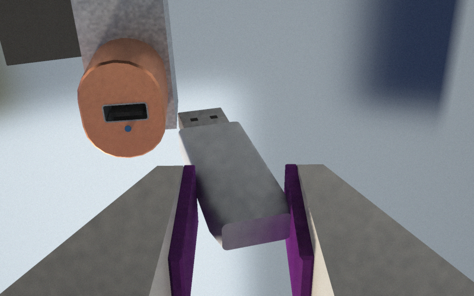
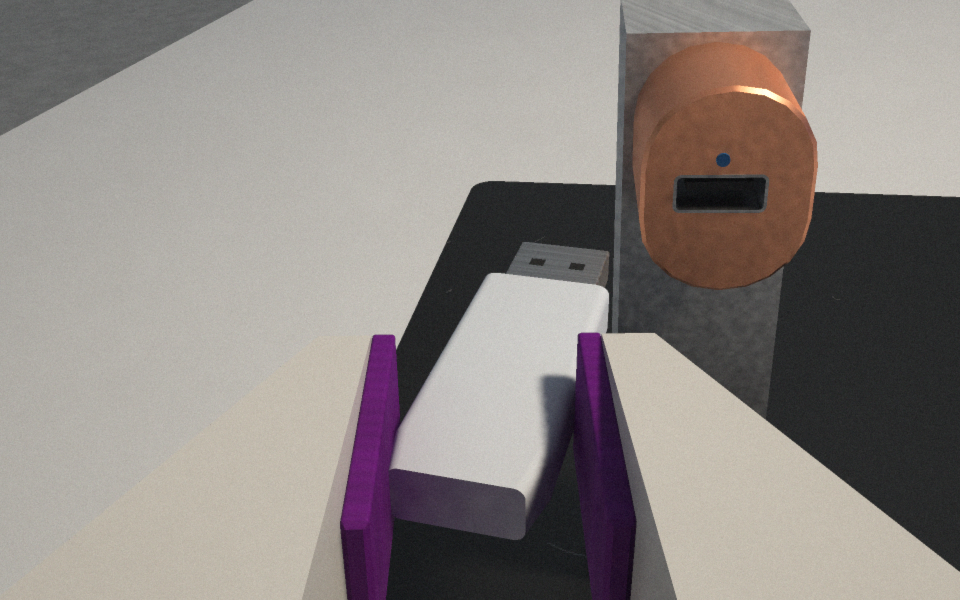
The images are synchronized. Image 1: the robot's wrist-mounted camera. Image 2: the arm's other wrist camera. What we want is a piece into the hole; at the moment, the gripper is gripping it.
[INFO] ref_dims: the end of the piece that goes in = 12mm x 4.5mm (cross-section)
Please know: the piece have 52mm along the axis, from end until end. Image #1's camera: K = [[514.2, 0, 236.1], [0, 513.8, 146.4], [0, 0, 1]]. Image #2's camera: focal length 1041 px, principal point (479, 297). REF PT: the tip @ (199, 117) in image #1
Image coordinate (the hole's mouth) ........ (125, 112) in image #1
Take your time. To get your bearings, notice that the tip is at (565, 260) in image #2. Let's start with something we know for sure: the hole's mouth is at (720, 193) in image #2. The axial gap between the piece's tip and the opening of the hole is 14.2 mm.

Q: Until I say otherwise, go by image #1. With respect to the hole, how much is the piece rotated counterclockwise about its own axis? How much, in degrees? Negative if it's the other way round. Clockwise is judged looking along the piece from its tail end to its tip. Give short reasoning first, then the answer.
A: Across its tip, its midline runs from (178, 119) to (221, 114)
Matched to the hole, that would run from (178, 120) to (221, 113)
So it's rolled about 2° clockwise
Answer: -2
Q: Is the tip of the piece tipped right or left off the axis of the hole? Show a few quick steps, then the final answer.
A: Tip at (199, 117)
50 mm back along its center line: (254, 225)
If it were straight, that would be at (204, 230)
The difference has a component of 49.1 px right
At about 5.21 px/mm, that's 49.1 / 5.21 = 9.4 mm
Its tail end leans asin(9.4 / 50) = 11° that way, so its tip points left
Answer: Left
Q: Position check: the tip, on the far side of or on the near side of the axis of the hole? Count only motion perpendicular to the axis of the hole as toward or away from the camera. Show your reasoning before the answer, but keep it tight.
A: Image #1: tip at (199, 117), hole at (125, 112)
Image #2: tip at (565, 260), hole at (720, 193)
Let g be the gap along the axis, d the offset away from image #1's camera, and s the offset to the right in image #1
s ≈ 21.0 mm
In image #1 it looks -4.0 mm out along the axis: 0.43 g + 0.89 d - 0.14 s = -4.0
In image #2 it looks 2.5 mm out along the axis: 0.42 g - 0.78 d - 0.47 s = 2.5
Solving: g = 14.4 mm, d = -8.1 mm
Answer: Near side
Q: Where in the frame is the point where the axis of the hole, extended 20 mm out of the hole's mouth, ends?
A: (117, 144)
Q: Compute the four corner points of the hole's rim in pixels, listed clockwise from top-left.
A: (102, 106), (145, 103), (147, 118), (105, 121)
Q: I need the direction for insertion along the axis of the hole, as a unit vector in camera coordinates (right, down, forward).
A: [-0.08, -0.48, 0.87]
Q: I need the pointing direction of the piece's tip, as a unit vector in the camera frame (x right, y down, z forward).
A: [-0.27, -0.46, 0.84]
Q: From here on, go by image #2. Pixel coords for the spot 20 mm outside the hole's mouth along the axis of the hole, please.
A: (739, 257)
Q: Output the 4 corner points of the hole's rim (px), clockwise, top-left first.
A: (677, 178), (766, 177), (763, 209), (675, 210)
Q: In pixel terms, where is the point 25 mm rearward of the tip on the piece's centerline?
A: (522, 355)
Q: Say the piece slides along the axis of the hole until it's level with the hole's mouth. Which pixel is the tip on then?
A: (566, 216)
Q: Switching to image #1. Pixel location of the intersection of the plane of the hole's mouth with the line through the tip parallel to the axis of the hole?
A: (199, 96)
